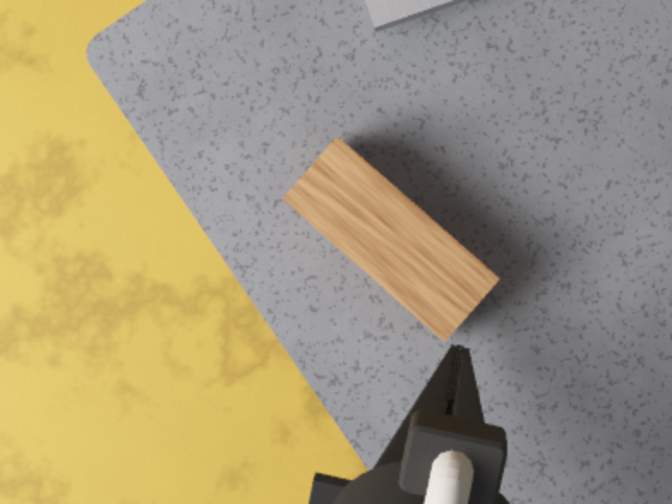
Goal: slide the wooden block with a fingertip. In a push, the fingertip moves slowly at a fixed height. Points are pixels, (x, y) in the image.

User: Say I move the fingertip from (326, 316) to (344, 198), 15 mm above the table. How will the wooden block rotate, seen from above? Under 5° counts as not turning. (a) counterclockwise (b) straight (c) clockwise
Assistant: c
